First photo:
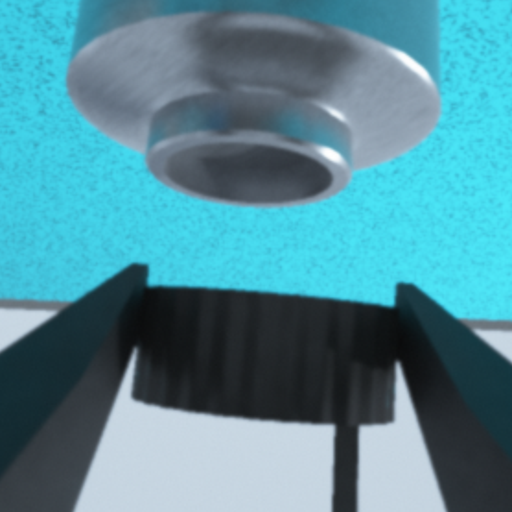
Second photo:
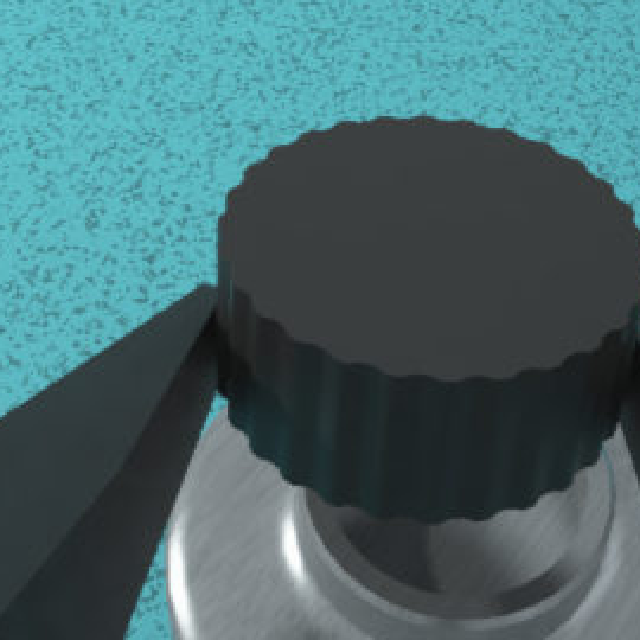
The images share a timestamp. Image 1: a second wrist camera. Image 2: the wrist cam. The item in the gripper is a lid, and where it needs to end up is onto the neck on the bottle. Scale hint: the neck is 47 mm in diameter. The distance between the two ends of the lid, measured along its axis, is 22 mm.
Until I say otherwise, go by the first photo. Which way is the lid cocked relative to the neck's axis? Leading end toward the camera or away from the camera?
toward
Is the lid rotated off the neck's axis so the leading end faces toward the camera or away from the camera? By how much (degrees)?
10° toward
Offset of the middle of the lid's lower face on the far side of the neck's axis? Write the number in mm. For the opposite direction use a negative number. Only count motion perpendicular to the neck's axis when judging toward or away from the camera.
-2.3
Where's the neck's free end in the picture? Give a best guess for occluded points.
(248, 175)
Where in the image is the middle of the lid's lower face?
(271, 298)
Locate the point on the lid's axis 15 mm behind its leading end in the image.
(265, 372)
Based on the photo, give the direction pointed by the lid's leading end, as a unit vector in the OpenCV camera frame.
[0.09, -0.97, 0.24]
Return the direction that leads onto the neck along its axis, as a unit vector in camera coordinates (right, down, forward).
[0.06, -0.91, 0.40]
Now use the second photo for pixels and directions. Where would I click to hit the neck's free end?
(457, 473)
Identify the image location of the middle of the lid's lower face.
(420, 363)
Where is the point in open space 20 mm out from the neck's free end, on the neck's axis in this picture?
(469, 389)
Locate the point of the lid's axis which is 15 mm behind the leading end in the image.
(430, 273)
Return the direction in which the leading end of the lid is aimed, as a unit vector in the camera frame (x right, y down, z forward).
[-0.09, 0.86, 0.49]
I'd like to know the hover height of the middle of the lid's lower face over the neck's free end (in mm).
27.8
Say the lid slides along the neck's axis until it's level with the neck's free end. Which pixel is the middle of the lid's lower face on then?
(408, 483)
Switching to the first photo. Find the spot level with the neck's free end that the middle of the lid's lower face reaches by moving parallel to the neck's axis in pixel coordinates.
(279, 174)
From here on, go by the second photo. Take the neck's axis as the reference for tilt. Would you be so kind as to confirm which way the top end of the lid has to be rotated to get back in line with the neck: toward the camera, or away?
Toward
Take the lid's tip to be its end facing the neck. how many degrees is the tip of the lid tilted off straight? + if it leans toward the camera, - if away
+10°
